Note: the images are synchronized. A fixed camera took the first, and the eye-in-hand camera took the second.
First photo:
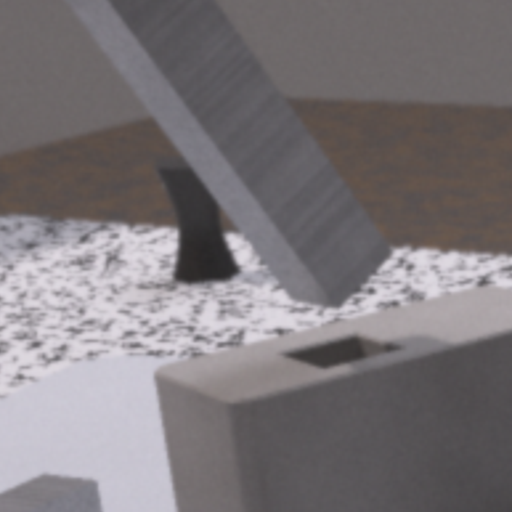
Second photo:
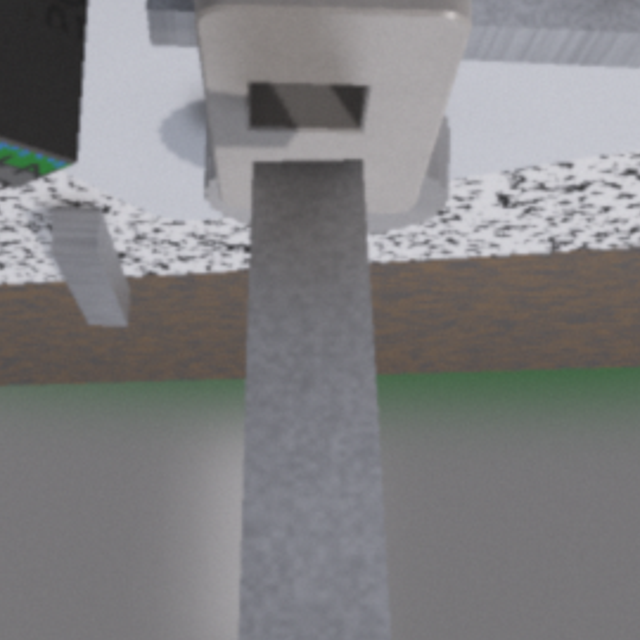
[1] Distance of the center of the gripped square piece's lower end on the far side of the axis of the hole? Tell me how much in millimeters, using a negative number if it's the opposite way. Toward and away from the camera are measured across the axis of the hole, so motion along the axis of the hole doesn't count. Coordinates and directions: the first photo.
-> 2.0
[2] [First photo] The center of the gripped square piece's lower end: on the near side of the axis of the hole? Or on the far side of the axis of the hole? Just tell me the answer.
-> Far side
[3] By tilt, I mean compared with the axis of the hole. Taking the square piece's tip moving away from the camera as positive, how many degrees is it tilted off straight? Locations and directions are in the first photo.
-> 14°
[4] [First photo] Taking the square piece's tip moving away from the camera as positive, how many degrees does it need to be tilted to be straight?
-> -14°
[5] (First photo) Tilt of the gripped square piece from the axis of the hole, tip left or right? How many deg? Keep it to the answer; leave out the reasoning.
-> 26 degrees right
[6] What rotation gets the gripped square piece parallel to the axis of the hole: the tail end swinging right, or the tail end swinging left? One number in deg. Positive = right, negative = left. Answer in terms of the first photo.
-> 26
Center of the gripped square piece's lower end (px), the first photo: [344, 278]
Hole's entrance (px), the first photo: [341, 350]
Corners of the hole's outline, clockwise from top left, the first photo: [278, 353], [356, 333], [403, 347], [324, 368]
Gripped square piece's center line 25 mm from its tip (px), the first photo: [259, 162]
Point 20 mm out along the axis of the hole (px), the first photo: [325, 233]
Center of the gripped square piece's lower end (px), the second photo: [308, 200]
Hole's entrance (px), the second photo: [305, 109]
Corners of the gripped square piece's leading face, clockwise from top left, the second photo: [252, 159], [363, 157], [360, 238], [256, 240]
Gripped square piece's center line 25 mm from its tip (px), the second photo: [310, 337]
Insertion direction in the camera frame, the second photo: [0.03, -0.98, 0.19]
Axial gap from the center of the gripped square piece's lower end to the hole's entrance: 11.8 mm
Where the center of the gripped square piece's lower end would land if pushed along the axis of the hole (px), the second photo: [310, 117]
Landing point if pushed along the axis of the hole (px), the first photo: [353, 346]
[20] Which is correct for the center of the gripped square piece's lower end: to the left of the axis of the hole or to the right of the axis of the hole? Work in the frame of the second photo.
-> Right
